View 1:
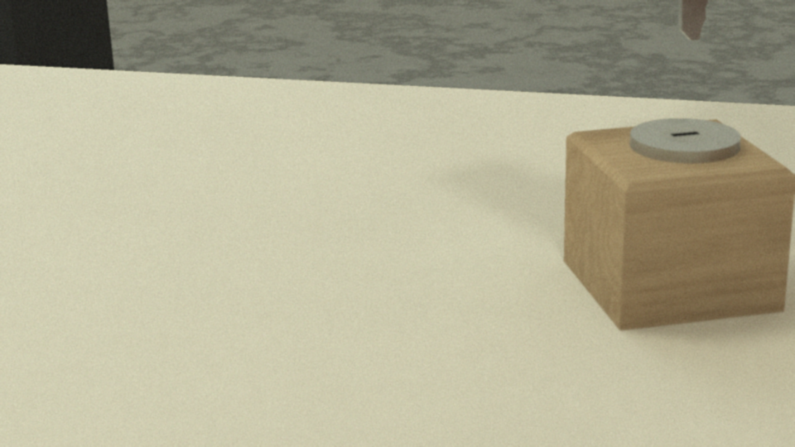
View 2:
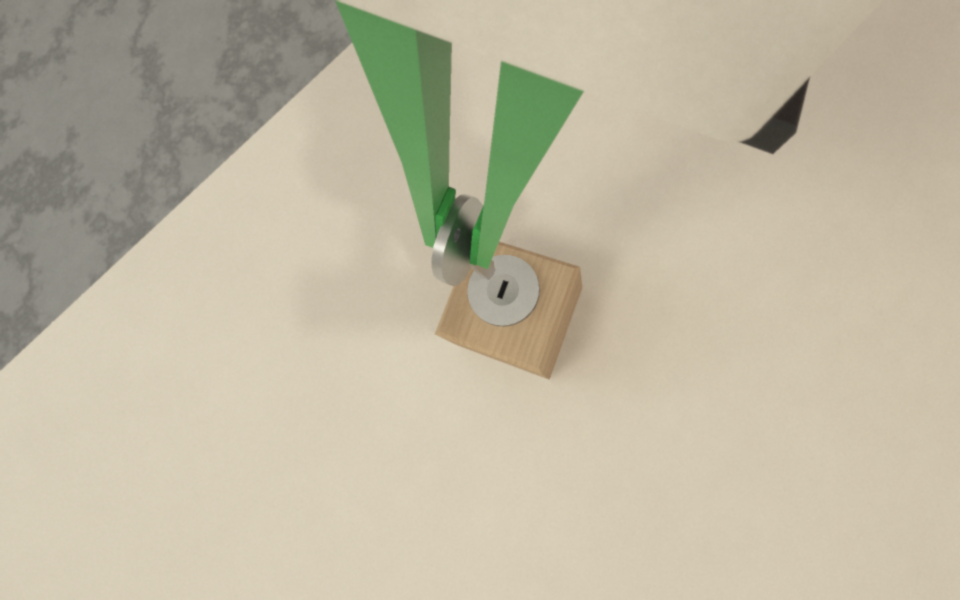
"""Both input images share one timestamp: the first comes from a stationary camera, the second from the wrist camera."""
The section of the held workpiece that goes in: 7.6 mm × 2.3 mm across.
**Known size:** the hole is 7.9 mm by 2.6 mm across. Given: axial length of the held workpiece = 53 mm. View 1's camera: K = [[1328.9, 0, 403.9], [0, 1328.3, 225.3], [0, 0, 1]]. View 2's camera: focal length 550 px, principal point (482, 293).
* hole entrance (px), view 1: (685, 134)
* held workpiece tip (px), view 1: (693, 39)
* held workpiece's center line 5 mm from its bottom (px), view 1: (693, 20)
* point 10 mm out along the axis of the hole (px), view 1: (687, 99)
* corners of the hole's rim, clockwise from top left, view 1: (669, 134), (696, 131), (700, 134), (673, 136)
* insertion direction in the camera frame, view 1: [0.02, 0.93, 0.37]
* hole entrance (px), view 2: (502, 289)
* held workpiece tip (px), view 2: (491, 271)
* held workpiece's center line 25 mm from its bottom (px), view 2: (473, 254)
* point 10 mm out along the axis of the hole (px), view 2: (498, 284)
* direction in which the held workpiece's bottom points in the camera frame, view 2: [0.25, 0.19, 0.95]
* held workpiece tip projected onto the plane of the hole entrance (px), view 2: (503, 287)
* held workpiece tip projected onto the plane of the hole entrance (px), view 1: (688, 133)
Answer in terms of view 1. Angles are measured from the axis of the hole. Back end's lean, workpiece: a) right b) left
b
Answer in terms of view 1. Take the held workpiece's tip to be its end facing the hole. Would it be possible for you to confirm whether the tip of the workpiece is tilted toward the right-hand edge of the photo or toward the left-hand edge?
It is tilted toward the right-hand edge.
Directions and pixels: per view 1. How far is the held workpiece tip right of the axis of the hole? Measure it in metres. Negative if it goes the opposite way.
0.001
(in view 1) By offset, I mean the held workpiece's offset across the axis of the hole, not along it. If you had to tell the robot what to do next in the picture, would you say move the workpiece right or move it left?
I'd say move it left.
